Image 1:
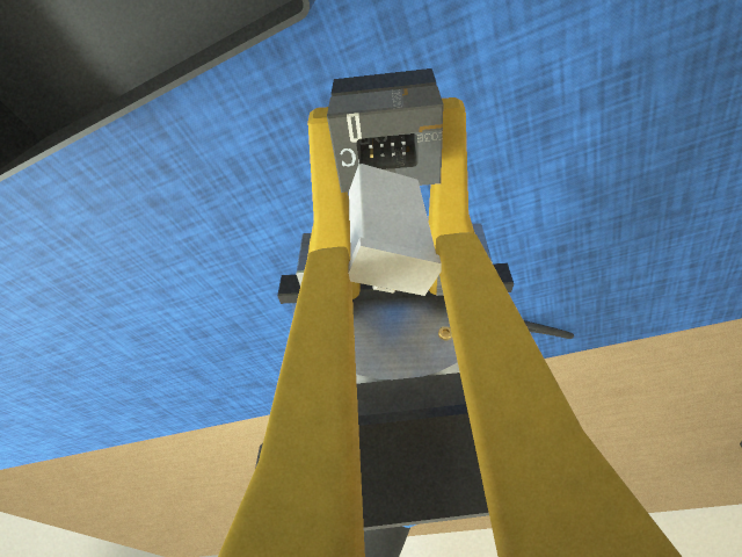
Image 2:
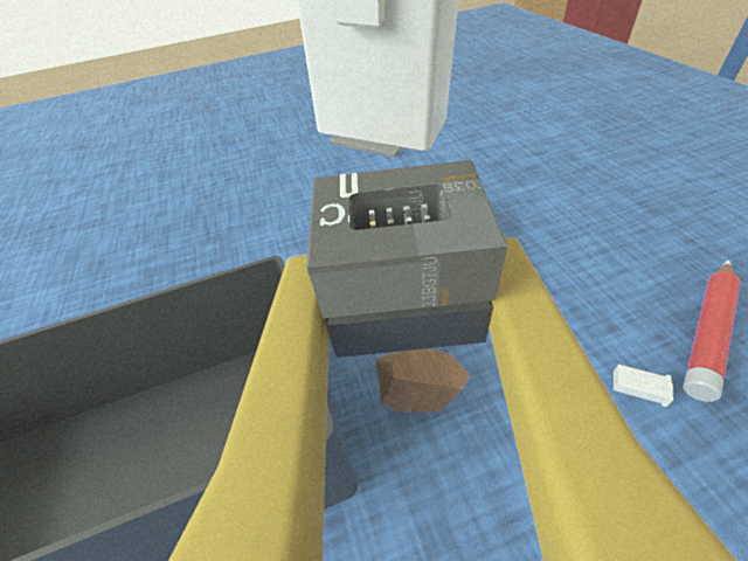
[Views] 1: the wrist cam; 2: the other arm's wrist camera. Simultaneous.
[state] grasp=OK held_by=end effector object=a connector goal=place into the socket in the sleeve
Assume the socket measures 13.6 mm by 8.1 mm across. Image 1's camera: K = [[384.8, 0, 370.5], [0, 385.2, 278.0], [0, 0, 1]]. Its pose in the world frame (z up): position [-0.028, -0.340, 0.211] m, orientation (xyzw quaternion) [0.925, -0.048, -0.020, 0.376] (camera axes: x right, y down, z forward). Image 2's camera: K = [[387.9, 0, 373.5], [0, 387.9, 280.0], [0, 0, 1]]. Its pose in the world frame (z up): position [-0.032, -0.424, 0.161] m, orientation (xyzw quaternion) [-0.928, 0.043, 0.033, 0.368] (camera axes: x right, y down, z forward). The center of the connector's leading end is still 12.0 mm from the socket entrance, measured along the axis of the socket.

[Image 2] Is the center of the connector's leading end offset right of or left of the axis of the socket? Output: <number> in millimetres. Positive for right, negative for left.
-1
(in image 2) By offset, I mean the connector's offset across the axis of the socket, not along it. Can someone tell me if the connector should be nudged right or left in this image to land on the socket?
It should be nudged right.
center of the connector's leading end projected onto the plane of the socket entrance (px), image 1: (382, 156)
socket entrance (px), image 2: (398, 205)
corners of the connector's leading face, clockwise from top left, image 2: (343, 103), (447, 119), (428, 153), (315, 133)
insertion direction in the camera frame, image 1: [0.00, -0.72, 0.69]
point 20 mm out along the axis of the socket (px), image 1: (390, 205)
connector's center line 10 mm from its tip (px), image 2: (379, 24)
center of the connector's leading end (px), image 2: (382, 126)
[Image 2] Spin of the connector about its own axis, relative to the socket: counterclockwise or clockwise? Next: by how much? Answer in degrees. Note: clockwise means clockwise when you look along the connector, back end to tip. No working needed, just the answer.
25 degrees clockwise
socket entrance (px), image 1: (387, 153)
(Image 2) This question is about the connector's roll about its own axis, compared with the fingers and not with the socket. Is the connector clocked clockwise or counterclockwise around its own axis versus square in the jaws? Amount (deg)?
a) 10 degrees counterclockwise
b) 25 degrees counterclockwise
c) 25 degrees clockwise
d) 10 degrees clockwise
c
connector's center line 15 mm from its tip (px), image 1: (389, 233)
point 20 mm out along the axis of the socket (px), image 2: (388, 43)
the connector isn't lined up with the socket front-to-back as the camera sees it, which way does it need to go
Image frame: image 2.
back, away from the camera
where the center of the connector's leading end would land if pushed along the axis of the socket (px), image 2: (389, 210)
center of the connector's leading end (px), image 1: (383, 186)
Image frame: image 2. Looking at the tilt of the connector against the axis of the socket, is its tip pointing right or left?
left
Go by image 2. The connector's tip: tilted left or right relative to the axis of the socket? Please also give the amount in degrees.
3 degrees left
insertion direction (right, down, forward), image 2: [0.09, 0.66, 0.75]
